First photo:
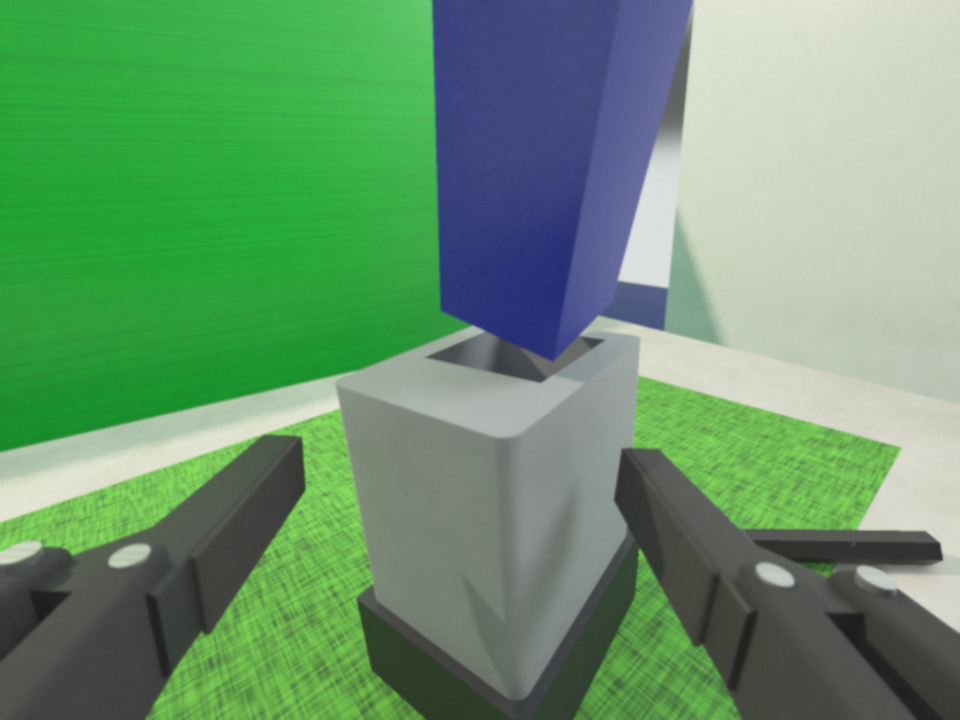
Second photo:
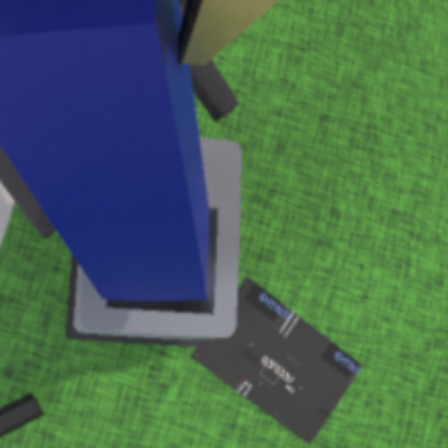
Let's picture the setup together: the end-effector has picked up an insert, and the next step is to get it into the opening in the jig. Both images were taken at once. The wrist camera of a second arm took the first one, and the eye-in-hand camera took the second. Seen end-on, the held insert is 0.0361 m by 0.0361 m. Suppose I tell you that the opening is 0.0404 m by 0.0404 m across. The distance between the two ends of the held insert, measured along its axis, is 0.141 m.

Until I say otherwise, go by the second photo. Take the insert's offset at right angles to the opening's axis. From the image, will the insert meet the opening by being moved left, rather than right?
No
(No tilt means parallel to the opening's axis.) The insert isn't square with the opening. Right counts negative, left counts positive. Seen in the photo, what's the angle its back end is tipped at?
15.0°
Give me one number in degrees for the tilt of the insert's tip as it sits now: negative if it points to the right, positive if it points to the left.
-15.0°
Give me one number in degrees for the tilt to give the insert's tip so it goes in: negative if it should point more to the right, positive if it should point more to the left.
+15.0°
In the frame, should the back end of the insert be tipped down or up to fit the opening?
down
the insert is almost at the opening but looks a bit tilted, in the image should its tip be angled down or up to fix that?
its tip should be angled up.
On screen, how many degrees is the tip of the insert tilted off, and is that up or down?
13.3°, down
